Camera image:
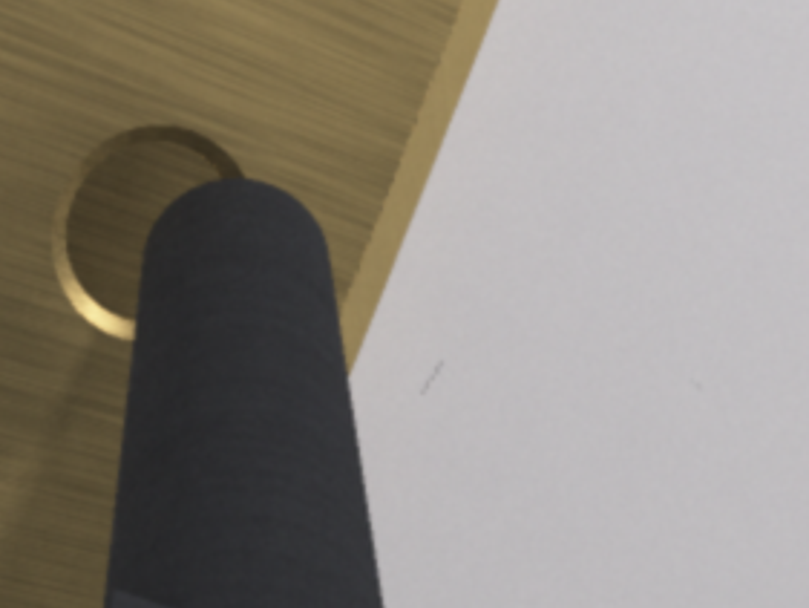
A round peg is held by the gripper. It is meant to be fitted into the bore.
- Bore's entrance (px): (156, 236)
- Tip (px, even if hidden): (235, 266)
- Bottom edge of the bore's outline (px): (158, 325)
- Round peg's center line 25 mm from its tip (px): (237, 364)
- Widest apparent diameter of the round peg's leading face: 165 px
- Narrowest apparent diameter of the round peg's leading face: 156 px
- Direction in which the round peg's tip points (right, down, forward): [0.00, -0.55, 0.83]
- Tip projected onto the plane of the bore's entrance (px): (199, 242)

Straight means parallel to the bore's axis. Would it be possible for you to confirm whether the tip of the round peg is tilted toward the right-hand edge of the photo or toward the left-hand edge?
It is tilted toward the right-hand edge.

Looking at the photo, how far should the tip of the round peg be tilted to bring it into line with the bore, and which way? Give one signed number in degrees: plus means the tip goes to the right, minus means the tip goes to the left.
-19°

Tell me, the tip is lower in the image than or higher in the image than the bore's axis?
Lower

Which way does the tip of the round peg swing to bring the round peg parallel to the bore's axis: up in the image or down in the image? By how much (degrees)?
8° down

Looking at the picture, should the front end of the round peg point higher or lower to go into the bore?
lower

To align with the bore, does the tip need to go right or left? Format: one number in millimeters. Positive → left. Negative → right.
5

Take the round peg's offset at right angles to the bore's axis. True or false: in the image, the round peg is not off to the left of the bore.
True
